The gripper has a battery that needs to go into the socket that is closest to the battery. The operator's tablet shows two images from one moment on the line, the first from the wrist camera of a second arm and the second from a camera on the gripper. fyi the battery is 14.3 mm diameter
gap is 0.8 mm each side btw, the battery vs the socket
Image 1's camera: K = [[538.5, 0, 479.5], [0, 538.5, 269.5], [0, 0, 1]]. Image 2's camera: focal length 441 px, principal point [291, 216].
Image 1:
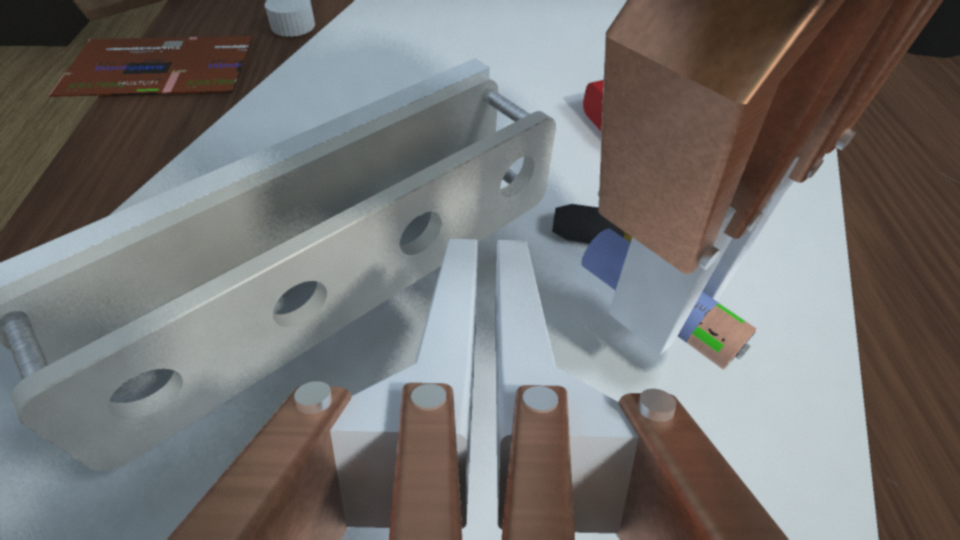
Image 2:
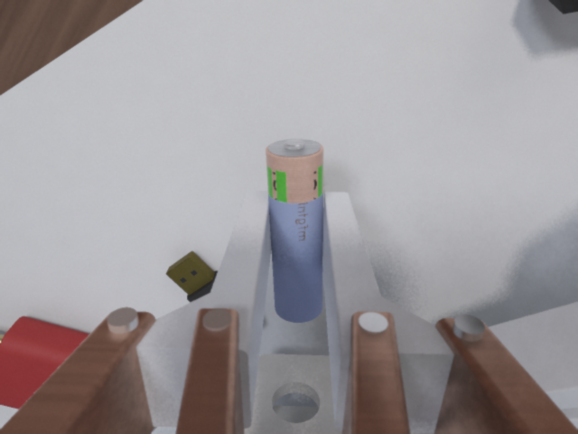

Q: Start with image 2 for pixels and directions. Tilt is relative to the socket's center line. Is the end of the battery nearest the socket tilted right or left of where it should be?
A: right

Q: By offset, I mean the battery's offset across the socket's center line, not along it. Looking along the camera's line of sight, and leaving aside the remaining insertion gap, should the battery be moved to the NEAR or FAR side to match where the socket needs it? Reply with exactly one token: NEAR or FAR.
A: NEAR

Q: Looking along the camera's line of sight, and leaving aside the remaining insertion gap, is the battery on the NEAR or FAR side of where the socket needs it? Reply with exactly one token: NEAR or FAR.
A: FAR
